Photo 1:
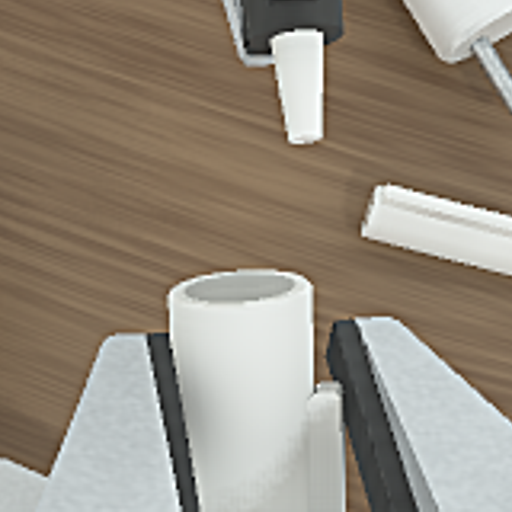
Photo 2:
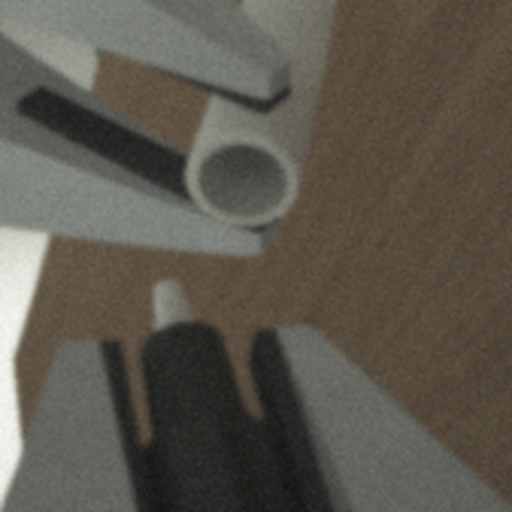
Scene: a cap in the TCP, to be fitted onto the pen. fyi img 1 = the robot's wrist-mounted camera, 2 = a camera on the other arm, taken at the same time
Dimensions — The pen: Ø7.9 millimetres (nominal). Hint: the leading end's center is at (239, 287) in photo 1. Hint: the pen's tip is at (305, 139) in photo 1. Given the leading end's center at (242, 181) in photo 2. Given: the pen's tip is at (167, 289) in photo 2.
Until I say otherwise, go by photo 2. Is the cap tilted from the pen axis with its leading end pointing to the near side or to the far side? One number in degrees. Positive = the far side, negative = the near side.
-9
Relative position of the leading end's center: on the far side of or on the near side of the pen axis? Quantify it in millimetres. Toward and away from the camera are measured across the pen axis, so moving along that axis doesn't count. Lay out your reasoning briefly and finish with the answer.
Photo 2: leading end at (242, 181), pen at (167, 289)
Photo 1: leading end at (239, 287), pen at (305, 139)
Let g be the gap along the axis, d the offset away from photo 2's camera, and s the offset to the right in photo 2
s ≈ 9.3 mm
In photo 2 it looks 8.1 mm out along the axis: 0.69 g - 0.72 d + 0.04 s = 8.1
In photo 1 it looks 10.9 mm out along the axis: 0.98 g + 0.1 d + 0.19 s = 10.9
Solving: g = 9.5 mm, d = -1.6 mm
=> Near side, 1.6 mm
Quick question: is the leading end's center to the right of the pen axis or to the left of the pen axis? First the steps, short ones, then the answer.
Leading end at (242, 181), pen at (167, 289)
Gap along the axis ≈ 9.6 mm
Pushed straight on, it lands at (265, 246)
Its miss has a component of 106.6 px right
Scale that way ≈ 11.52 px/mm
Offset = 106.6 / 11.52 = 9.3 mm
=> Right
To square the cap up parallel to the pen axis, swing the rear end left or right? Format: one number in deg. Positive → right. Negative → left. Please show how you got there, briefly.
Leading end at (242, 181)
30 mm back along its center line: (282, 32)
If it were straight, that would be at (184, 20)
The difference has a component of 90.7 px right
At about 8.9 px/mm, that's 90.7 / 8.9 = 10.2 mm
Its rear end leans asin(10.2 / 30) = 20° that way, so its leading end points left
=> -20
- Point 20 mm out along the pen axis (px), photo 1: (322, 412)
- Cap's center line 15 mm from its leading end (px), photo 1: (244, 465)
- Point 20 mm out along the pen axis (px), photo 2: (134, 158)
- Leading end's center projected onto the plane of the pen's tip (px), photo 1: (233, 167)
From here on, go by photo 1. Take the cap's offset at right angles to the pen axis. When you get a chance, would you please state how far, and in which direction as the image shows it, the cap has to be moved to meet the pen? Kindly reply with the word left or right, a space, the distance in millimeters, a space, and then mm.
right 5.5 mm
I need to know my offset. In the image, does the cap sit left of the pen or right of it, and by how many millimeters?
Left of it, 5.5 mm
